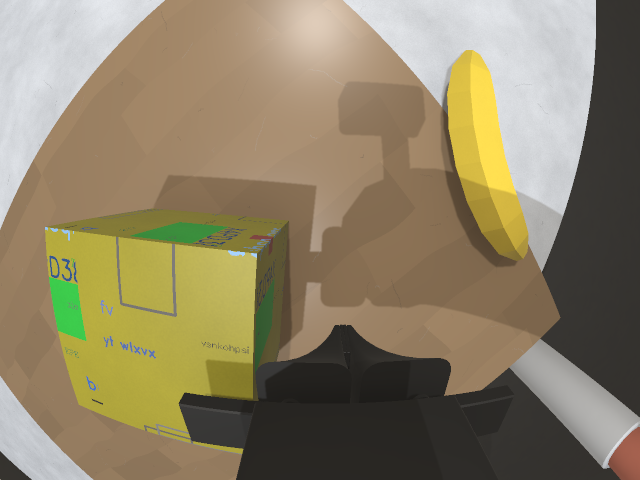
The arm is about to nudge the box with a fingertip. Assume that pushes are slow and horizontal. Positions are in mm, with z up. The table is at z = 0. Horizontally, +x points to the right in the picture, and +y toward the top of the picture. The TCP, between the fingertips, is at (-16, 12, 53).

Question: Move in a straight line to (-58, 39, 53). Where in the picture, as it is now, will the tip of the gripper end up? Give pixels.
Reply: (240, 277)

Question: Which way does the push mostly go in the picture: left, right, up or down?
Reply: left

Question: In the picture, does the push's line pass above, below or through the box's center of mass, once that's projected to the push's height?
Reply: Above it

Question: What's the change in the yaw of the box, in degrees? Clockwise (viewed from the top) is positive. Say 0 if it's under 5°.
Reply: -16

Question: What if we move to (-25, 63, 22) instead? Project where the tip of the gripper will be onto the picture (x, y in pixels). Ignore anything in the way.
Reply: (322, 210)

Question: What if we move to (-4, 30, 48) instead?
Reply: (372, 295)
